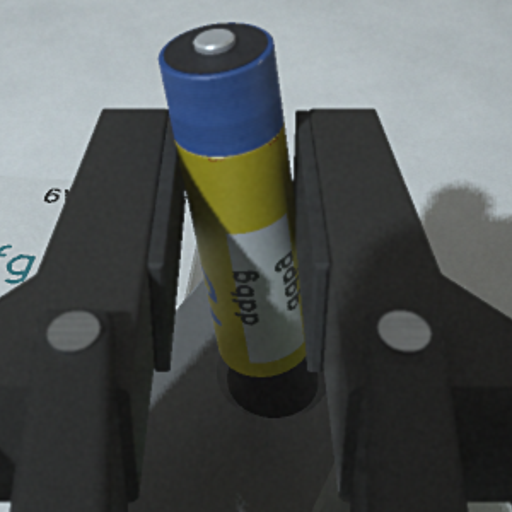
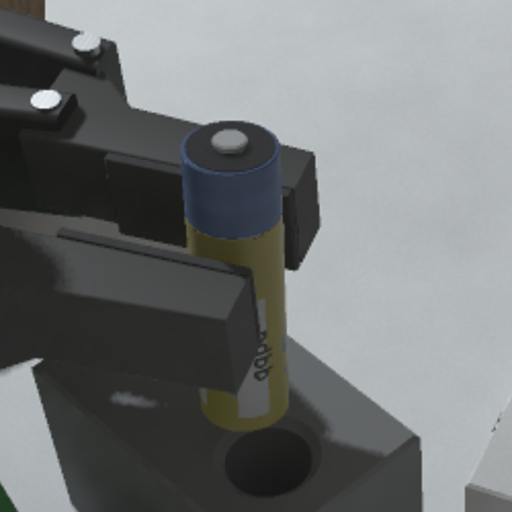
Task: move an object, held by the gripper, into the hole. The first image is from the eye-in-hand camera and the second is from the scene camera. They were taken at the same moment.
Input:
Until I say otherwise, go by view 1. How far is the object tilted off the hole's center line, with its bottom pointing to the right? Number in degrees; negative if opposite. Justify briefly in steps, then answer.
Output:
Bottom at (265, 339)
50 mm back along its center line: (215, 46)
If it were straight, that would be at (271, 43)
The difference has a component of 56.3 px to the left
At about 8.22 px/mm, that's 56.3 / 8.22 = 6.8 mm
Its rear end leans asin(6.8 / 50) = 8° that way, so its bottom points to the right
Final answer: 8
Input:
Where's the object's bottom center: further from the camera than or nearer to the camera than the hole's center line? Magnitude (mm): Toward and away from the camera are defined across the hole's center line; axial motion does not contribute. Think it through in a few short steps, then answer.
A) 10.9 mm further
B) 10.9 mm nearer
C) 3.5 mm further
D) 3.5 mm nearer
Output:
View 1: bottom at (265, 339), hole at (272, 371)
View 2: bottom at (245, 403), hole at (267, 455)
Let g be the gap along the axis, d the offset away from view 1's camera, and s the offset to the right in view 1
s ≈ -1.3 mm
In view 1 it looks 4.4 mm out along the axis: 0.65 g + 0.76 d + 0.01 s = 4.4
In view 2 it looks 9.0 mm out along the axis: 0.62 g - 0.39 d - 0.68 s = 9.0
Solving: g = 10.9 mm, d = -3.5 mm
Final answer: D
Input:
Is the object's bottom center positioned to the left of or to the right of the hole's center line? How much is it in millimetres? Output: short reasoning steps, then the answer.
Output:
Bottom at (265, 339), hole at (272, 371)
Gap along the axis ≈ 10.9 mm
Pushed straight in, it lands at (264, 389)
Its miss has a component of 8.1 px to the left
Scale that way ≈ 6.32 px/mm
Offset = 8.1 / 6.32 = 1.3 mm
Final answer: Left, 1.3 mm
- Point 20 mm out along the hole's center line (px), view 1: (275, 277)
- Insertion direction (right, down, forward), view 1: [0.00, 0.88, 0.47]
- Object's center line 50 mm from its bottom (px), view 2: (230, 145)
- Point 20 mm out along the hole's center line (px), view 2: (256, 377)
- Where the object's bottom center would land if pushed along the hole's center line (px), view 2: (251, 444)
